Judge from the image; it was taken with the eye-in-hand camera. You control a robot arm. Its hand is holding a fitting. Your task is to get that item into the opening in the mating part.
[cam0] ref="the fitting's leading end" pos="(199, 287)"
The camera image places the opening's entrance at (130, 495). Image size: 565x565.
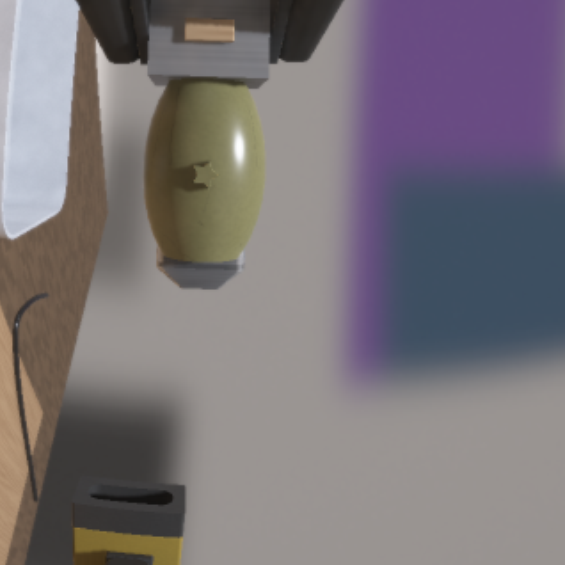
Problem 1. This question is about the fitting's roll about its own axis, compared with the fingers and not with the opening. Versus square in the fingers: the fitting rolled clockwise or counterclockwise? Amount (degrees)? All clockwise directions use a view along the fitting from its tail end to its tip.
0°
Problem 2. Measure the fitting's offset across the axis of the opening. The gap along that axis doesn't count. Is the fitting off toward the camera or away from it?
toward
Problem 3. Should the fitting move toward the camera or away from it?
away
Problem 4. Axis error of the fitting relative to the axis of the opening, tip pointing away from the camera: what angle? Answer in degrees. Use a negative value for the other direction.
0
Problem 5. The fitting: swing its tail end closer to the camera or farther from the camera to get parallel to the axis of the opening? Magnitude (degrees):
0°
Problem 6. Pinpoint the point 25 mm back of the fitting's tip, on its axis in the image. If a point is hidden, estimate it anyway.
(205, 150)
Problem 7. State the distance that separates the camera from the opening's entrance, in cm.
12.3 cm
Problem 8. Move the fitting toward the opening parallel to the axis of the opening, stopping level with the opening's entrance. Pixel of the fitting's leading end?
(182, 502)
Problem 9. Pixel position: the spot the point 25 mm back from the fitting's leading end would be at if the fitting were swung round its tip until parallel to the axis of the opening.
(207, 150)
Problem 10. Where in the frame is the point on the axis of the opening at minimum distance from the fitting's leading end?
(140, 282)
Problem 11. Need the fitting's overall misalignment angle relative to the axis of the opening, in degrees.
1
